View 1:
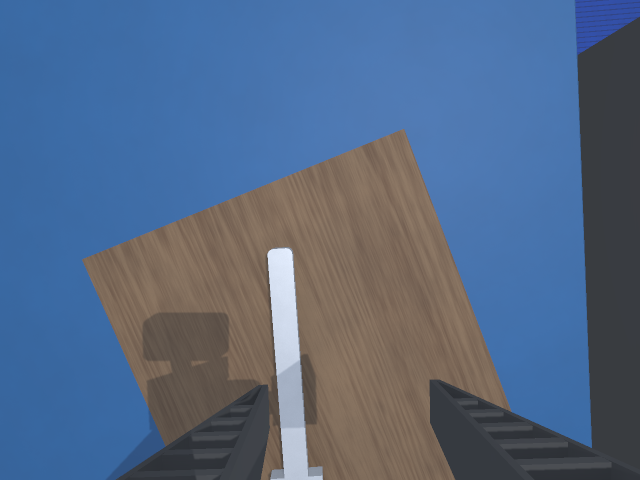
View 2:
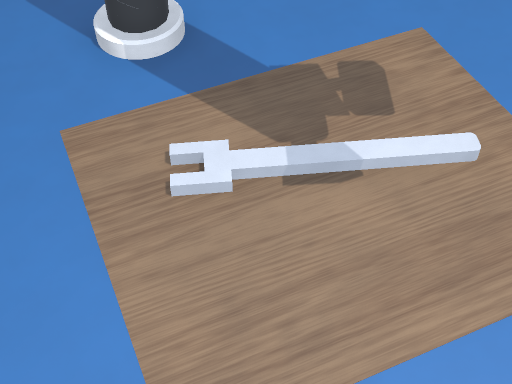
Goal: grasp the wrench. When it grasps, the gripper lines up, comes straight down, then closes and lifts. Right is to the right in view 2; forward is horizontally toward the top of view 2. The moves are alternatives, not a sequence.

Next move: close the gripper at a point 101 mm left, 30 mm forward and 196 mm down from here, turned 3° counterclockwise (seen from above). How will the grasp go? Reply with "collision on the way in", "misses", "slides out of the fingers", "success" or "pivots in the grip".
success

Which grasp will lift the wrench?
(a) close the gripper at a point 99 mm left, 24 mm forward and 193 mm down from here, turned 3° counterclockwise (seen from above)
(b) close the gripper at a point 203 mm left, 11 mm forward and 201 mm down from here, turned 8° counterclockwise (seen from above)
(a)

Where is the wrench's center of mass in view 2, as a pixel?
(311, 158)

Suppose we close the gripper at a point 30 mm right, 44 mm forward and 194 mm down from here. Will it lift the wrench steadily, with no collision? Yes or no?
No

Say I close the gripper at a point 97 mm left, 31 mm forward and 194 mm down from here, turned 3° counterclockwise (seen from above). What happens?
It's held firmly, and lifts cleanly.

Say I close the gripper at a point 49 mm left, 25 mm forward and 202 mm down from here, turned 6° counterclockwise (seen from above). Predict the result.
A finger hits the table on the way in.

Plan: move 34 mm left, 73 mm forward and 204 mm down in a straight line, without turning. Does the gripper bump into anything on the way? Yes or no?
Yes
